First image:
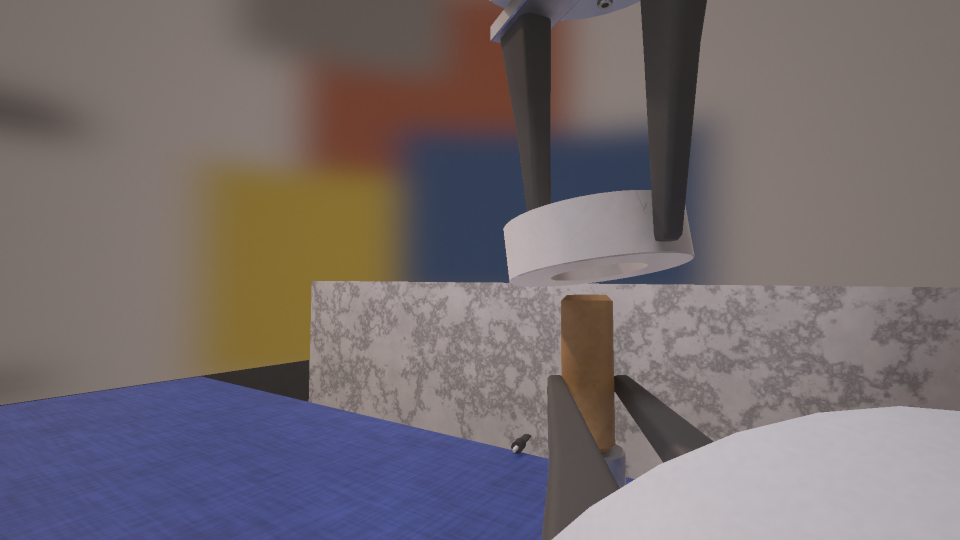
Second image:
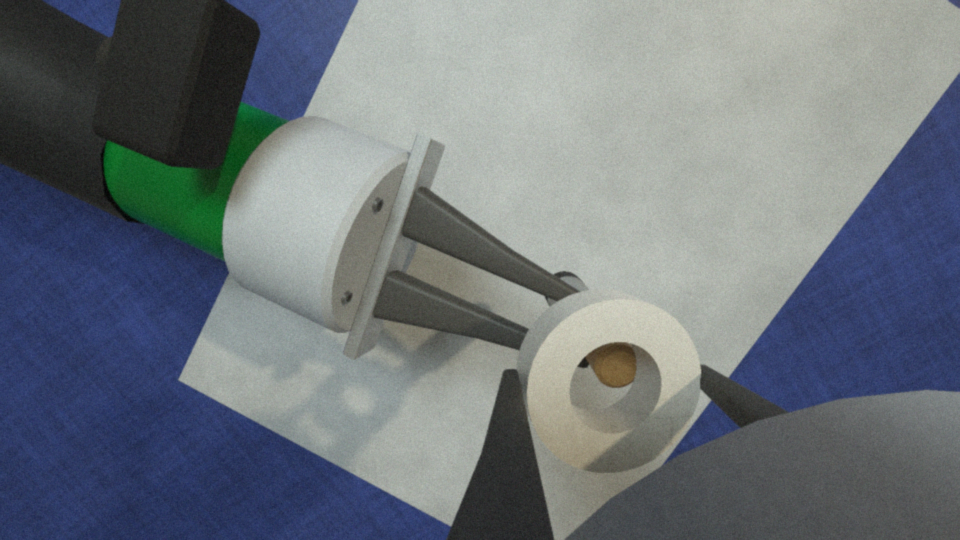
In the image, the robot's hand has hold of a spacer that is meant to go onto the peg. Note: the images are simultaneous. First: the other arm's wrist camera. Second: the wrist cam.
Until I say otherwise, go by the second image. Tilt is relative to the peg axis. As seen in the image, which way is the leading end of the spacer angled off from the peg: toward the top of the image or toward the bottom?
bottom

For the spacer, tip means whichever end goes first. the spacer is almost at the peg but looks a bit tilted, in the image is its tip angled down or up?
its tip is angled down.

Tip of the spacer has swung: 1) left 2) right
1

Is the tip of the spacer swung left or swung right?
It's swung left.

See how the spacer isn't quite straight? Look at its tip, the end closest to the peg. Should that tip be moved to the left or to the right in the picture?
Right

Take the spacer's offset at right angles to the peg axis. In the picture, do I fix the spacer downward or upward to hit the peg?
Fix it downward in the picture.

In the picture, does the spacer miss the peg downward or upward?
It misses upward in the picture.

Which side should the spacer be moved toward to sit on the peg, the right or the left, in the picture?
right
